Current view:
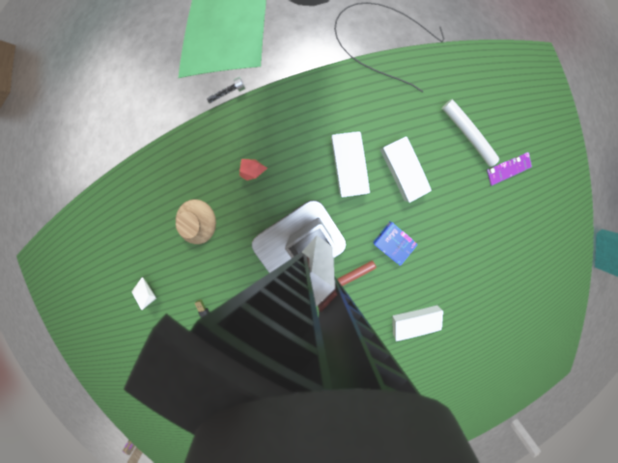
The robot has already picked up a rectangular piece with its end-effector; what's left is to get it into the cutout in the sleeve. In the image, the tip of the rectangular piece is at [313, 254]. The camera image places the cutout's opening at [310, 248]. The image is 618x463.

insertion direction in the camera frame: [0.01, -0.19, 0.98]
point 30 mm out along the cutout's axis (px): [310, 259]
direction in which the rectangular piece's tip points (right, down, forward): [0.07, -0.31, 0.95]
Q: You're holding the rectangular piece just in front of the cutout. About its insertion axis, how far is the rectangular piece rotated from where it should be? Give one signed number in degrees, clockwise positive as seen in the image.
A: -18.1°
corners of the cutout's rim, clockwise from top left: [288, 248], [319, 228], [332, 247], [301, 266]
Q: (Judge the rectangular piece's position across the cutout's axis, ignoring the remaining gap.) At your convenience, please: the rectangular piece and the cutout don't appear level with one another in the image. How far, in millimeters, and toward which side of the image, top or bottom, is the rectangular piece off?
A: Toward the bottom, 1.5 mm
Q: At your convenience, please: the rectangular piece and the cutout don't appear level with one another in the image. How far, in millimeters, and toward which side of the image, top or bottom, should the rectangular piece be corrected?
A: Toward the top, 1.5 mm
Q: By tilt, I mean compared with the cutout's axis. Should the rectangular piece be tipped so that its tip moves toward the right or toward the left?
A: Its tip should move toward the left.
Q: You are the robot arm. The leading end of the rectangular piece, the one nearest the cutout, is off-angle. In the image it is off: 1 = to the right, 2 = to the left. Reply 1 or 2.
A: 1
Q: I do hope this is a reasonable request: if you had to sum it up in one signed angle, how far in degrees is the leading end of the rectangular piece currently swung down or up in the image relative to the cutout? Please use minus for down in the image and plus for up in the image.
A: +6.9°
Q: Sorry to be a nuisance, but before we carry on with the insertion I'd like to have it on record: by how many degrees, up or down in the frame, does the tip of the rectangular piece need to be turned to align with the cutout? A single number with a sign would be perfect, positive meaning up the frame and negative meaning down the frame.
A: -6.9°
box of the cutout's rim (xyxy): [288, 228, 332, 266]
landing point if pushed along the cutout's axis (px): [313, 249]
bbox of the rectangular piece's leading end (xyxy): [294, 234, 333, 272]
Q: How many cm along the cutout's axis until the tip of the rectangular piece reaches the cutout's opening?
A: Hard to tell when looking along the axis: roughly 0.40 to 2.50 cm. A side view would settle it.
